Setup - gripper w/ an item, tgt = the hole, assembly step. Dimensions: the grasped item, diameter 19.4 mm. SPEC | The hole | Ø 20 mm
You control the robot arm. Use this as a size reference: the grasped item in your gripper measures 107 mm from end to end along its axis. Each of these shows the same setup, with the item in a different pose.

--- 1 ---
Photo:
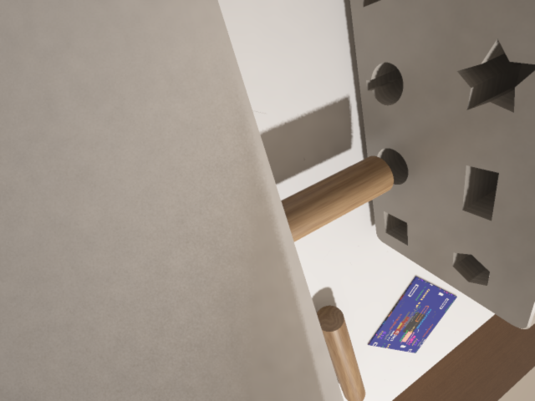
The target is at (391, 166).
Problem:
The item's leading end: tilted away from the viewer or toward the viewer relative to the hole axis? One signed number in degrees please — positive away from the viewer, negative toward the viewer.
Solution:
0.0

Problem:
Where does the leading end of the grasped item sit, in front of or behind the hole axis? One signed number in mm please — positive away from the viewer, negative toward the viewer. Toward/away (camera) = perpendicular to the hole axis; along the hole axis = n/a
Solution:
0.0
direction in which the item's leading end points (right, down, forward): [0.87, -0.43, 0.22]

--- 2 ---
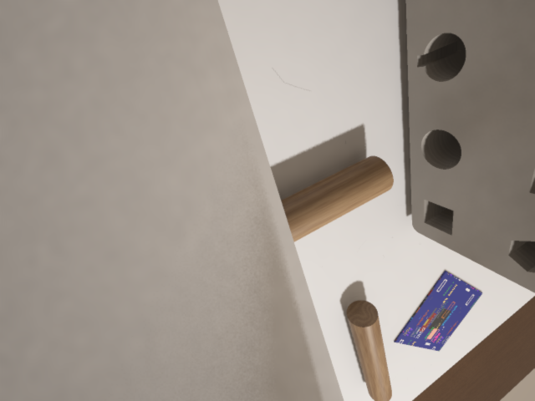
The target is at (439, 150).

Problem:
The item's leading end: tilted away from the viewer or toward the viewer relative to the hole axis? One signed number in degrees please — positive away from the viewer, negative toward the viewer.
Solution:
0.0

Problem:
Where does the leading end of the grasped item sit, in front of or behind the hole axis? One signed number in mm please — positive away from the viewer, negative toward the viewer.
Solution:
12.1
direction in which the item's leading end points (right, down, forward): [0.87, -0.43, 0.22]

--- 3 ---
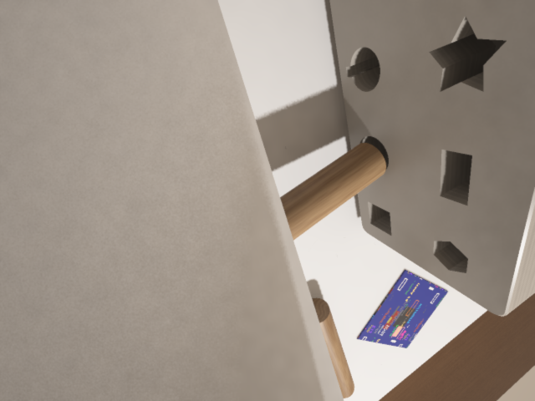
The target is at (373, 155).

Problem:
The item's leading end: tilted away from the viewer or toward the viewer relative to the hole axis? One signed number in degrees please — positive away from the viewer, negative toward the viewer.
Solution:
1.3

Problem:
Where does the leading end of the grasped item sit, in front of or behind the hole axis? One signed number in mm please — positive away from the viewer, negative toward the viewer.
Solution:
1.0
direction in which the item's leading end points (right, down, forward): [0.81, -0.54, 0.25]

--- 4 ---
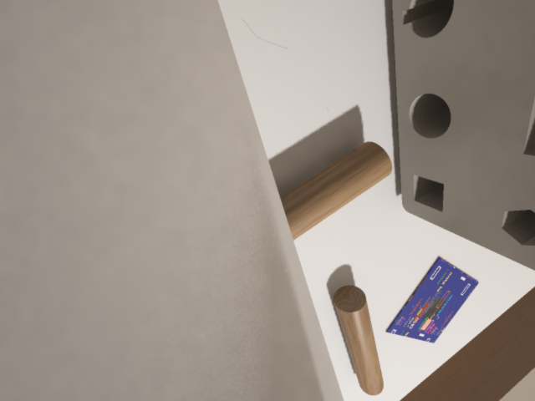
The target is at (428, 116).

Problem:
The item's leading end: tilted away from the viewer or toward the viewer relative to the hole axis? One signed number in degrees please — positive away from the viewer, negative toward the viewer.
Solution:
-4.0

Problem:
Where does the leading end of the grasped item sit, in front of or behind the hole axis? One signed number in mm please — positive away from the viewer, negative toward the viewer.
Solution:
15.9
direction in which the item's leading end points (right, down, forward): [0.83, -0.53, 0.16]

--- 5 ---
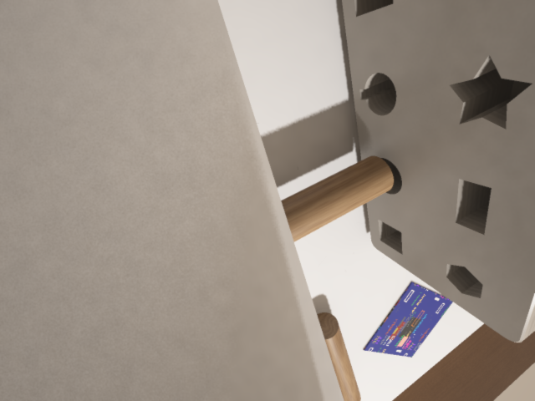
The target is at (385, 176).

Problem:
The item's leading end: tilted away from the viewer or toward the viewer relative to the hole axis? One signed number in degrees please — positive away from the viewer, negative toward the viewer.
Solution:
0.0
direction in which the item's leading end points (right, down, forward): [0.87, -0.43, 0.22]

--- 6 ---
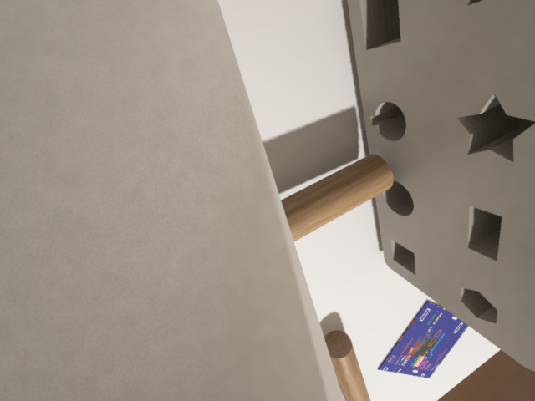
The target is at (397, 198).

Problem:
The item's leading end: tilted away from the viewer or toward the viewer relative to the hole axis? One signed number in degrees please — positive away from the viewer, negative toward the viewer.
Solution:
1.2

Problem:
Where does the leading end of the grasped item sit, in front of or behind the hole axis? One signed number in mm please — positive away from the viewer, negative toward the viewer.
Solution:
-5.2
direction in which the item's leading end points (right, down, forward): [0.87, -0.44, 0.22]

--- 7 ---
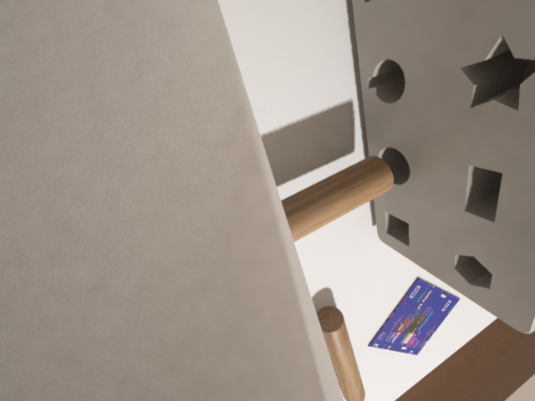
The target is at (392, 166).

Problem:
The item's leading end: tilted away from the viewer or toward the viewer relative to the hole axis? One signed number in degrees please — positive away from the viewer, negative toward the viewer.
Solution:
0.7

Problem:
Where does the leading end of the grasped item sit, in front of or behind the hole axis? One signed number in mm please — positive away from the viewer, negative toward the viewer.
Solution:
2.1
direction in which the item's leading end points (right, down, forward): [0.87, -0.43, 0.22]

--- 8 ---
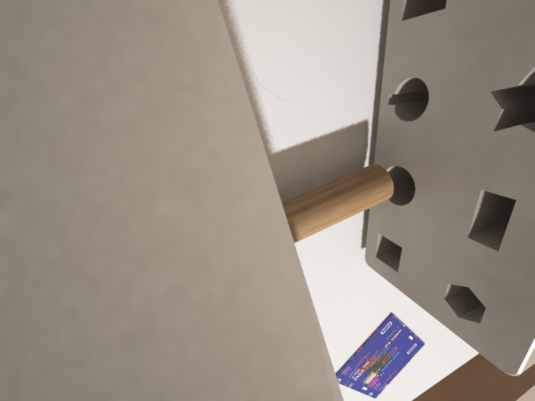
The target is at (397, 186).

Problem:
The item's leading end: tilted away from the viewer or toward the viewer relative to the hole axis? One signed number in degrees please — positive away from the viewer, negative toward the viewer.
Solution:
-4.6

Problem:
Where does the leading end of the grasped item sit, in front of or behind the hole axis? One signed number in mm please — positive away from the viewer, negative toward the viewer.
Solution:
5.1
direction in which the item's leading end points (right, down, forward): [0.89, -0.37, 0.26]
